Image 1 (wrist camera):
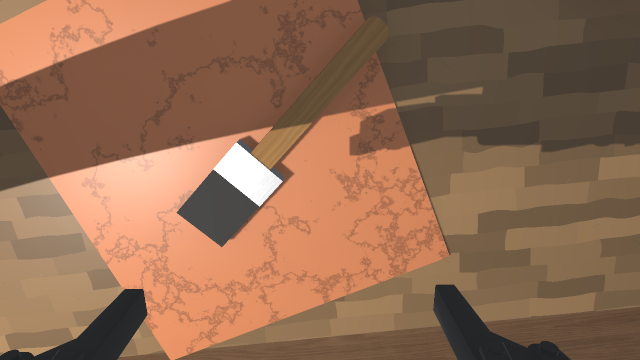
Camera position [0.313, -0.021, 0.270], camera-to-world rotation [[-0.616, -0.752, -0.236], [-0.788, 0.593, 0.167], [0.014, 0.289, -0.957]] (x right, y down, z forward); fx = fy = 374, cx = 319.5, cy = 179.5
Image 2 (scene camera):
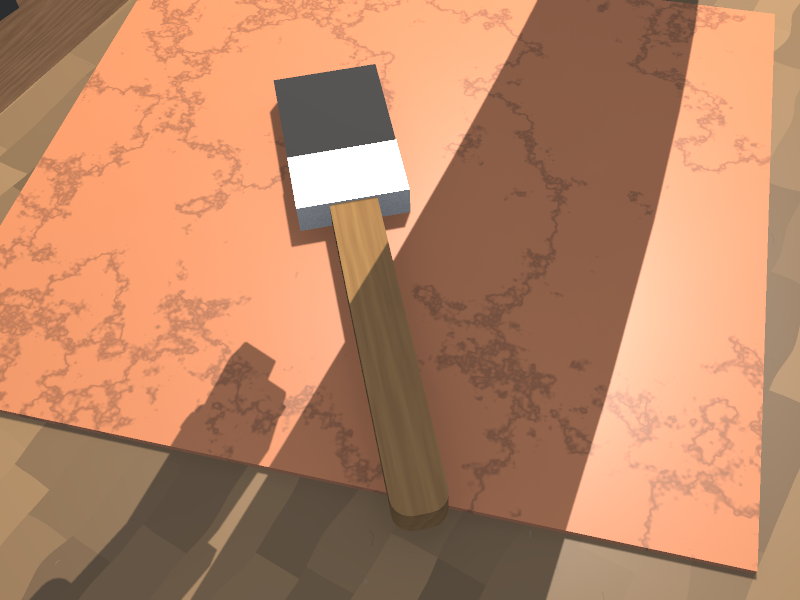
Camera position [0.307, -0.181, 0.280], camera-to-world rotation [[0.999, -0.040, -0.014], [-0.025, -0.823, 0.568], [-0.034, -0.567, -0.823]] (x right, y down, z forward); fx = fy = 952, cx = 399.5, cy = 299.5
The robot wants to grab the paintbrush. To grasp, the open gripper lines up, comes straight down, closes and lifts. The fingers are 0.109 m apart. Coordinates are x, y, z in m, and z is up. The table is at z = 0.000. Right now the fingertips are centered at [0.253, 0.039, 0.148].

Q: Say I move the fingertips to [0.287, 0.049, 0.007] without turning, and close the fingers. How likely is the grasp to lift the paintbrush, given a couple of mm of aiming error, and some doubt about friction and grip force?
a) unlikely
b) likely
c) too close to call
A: b
